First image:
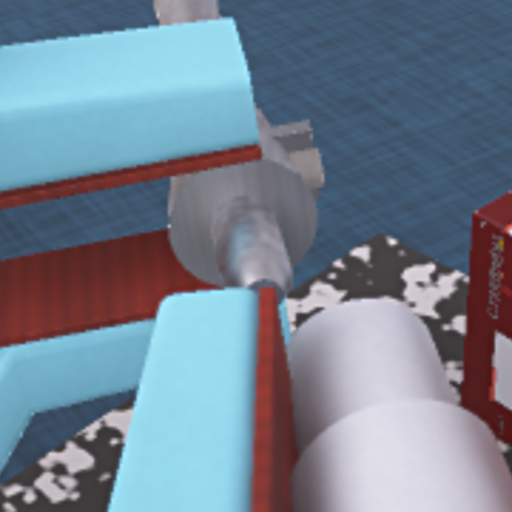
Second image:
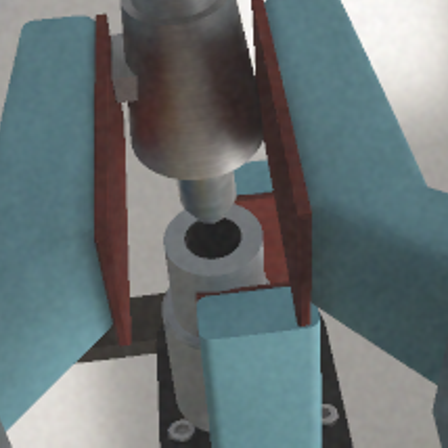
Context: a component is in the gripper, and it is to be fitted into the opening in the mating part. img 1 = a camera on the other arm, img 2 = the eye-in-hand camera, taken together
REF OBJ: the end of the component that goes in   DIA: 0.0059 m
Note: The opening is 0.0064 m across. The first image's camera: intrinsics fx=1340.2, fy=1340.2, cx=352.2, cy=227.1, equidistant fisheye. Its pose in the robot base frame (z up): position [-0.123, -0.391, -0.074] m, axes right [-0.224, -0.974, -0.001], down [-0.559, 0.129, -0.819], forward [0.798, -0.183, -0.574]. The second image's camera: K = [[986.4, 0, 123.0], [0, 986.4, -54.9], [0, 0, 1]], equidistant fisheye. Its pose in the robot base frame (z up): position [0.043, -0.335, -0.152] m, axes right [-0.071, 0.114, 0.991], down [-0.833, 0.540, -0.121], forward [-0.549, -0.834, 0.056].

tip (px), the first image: x=262, y=297
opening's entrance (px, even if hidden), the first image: x=357, y=363
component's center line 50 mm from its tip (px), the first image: x=201, y=62
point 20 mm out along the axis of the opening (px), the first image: x=313, y=224
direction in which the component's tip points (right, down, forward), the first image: [0.20, 0.49, -0.85]
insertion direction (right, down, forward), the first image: [0.19, 0.52, -0.83]
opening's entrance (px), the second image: x=213, y=237
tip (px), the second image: x=210, y=211
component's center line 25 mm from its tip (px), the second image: x=182, y=27
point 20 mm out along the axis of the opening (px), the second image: x=200, y=112
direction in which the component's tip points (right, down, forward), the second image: [0.16, 0.83, 0.53]
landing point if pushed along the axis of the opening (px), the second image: x=216, y=274
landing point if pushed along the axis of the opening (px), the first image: x=282, y=379
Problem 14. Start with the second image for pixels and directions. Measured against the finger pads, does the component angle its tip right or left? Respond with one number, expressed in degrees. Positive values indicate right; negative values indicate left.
2
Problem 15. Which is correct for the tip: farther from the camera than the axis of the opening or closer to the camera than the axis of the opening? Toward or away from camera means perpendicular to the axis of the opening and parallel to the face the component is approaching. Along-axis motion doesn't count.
closer
